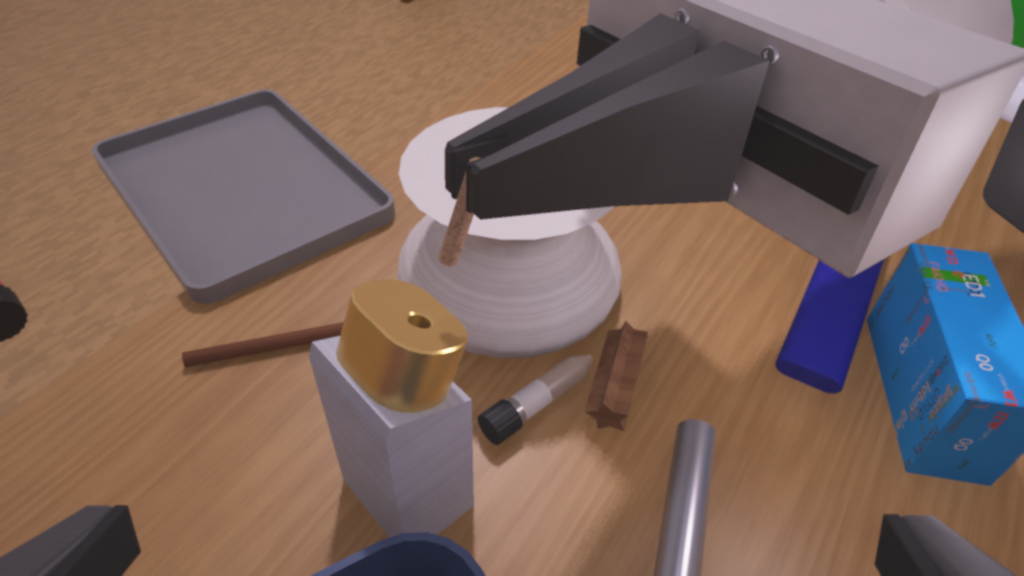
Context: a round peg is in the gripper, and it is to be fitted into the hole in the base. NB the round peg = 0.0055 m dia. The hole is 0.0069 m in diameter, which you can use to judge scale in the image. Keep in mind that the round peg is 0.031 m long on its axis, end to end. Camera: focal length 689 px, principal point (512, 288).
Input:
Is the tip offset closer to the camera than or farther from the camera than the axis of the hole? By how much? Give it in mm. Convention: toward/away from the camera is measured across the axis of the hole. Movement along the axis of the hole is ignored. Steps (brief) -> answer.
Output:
Tip at (446, 262), hole at (419, 320)
Gap along the axis ≈ 18.5 mm
Pushed straight in, it lands at (428, 317)
Its miss has a component of 4.8 px farther from the camera
Scale that way ≈ 1.84 px/mm
Offset = 4.8 / 1.84 = 2.6 mm
Answer: Farther, 2.6 mm

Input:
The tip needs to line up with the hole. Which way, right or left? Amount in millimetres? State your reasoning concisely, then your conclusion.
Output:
Tip at (446, 262), hole at (419, 320)
Gap along the axis ≈ 18.5 mm
Pushed straight in, it lands at (428, 317)
Its miss has a component of 7.7 px right
Scale that way ≈ 3.54 px/mm
Offset = 7.7 / 3.54 = 2.2 mm
Answer: Left, 2.2 mm
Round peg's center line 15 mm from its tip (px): (462, 214)
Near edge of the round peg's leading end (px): (446, 265)
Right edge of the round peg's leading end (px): (453, 264)
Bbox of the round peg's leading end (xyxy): [440, 259, 453, 266]
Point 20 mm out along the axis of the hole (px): (439, 259)
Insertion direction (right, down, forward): [-0.32, 0.83, 0.45]
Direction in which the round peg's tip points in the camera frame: [-0.32, 0.83, 0.45]
